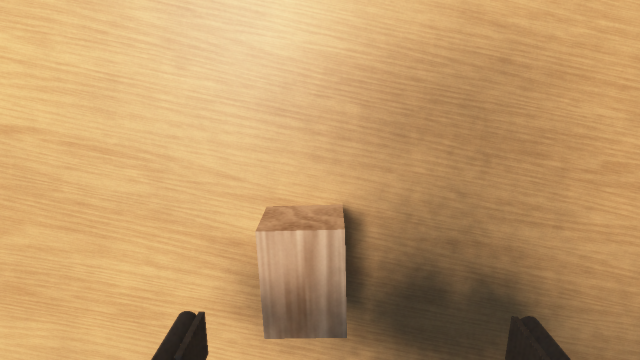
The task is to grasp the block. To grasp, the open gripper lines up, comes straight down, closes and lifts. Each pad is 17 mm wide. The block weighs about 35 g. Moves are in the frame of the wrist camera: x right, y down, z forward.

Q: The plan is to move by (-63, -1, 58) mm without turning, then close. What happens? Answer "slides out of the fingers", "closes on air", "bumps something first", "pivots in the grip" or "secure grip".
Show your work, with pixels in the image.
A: Open fingertips: (111, 284) and (318, 287)
Their height above the table: 11 mm
Way in: a finger hits the block at (321, 294).
Answer: bumps something first

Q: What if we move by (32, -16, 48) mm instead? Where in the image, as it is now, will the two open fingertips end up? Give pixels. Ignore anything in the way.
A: (307, 256) and (528, 259)

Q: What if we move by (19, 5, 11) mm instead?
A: (267, 335) and (545, 339)
